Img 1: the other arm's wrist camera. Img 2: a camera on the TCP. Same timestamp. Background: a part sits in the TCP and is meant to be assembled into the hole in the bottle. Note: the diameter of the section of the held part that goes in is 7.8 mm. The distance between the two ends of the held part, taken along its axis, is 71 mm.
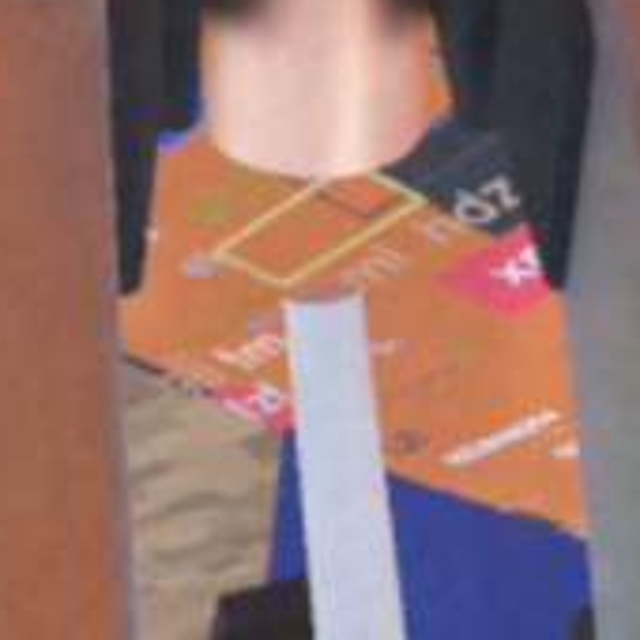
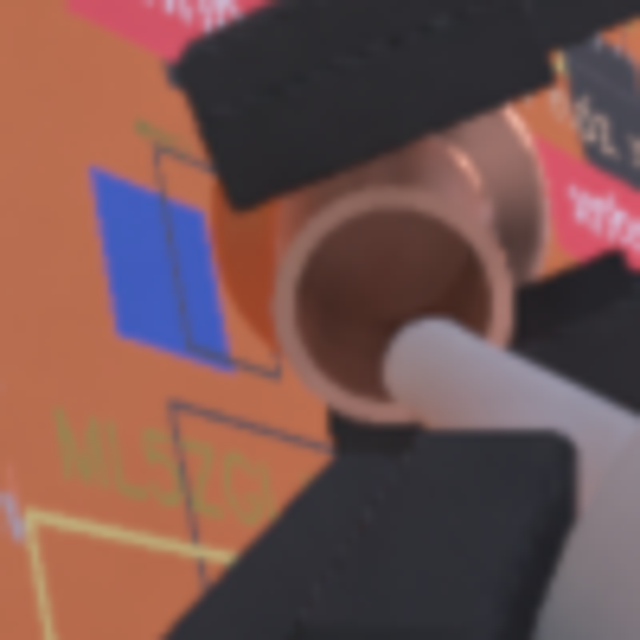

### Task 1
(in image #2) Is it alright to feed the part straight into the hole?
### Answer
No. Swing the part's tail end 18.6° left, pivoting on its tip. Then guide it straight in.
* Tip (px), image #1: (321, 292)
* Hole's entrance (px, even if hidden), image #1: (313, 120)
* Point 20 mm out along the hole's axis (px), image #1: (307, 321)
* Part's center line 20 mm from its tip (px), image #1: (345, 502)
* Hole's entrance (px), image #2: (393, 306)
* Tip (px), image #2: (429, 367)
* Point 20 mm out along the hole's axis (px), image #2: (404, 379)
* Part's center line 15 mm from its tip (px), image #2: (522, 425)
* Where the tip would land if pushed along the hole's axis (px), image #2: (418, 310)
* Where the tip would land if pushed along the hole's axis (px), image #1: (327, 129)
